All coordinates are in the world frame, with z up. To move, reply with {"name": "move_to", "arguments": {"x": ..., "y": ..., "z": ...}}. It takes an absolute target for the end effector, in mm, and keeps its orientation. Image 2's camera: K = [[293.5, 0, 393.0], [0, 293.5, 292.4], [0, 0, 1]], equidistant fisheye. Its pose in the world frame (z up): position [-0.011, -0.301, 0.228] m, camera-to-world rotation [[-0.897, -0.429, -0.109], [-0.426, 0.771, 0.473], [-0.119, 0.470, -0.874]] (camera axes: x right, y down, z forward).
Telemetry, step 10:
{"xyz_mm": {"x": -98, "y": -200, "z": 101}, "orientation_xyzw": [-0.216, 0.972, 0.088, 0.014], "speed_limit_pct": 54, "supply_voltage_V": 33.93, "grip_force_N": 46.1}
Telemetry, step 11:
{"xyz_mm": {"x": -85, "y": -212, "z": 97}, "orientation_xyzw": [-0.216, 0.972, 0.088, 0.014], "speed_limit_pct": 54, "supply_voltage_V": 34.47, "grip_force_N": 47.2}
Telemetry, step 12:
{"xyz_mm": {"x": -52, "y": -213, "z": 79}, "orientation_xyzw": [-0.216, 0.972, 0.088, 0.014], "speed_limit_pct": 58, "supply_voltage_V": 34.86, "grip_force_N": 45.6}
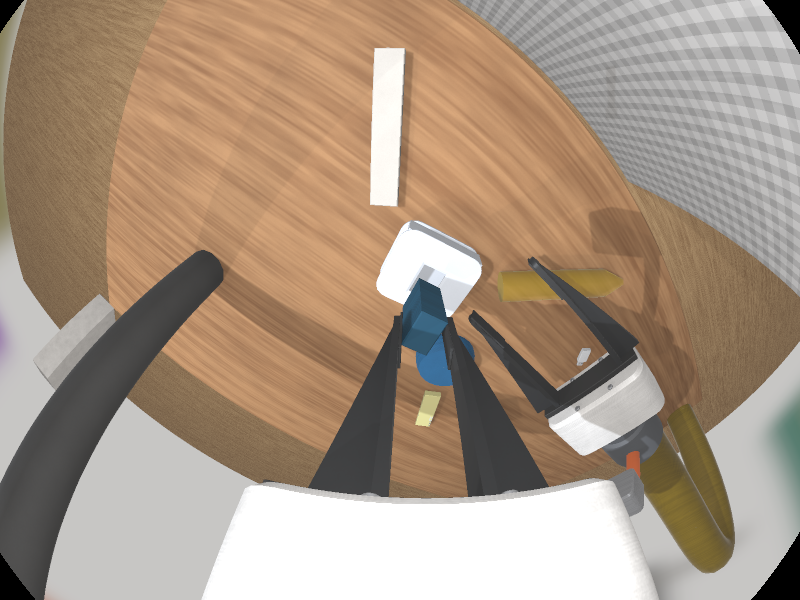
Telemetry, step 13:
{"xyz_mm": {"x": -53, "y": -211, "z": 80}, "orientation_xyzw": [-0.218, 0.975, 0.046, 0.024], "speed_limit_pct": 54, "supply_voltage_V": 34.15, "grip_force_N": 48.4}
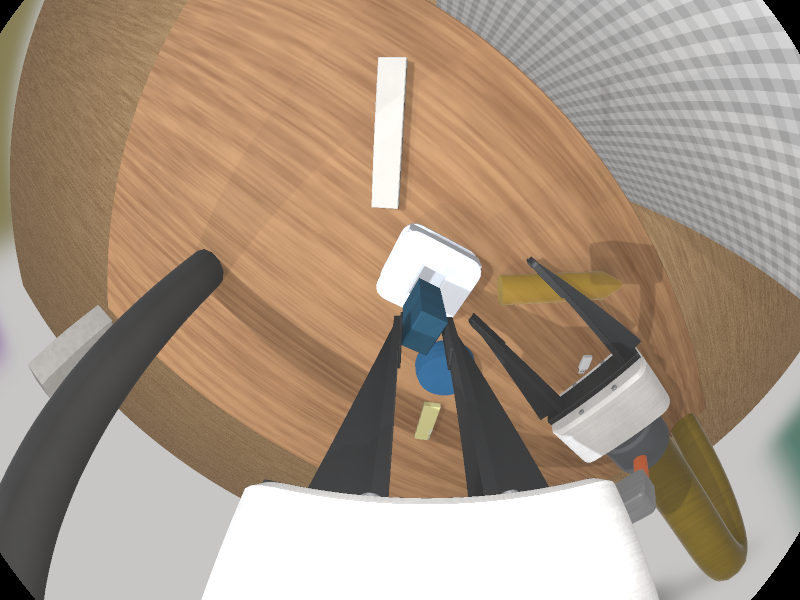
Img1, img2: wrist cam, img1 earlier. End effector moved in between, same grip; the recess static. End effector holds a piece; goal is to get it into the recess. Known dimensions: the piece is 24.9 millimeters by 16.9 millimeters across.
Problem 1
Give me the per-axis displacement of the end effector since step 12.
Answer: {"x": -1, "y": 2, "z": 1}

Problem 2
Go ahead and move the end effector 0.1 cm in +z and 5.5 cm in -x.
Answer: {"name": "move_to", "arguments": {"x": -108, "y": -211, "z": 81}}
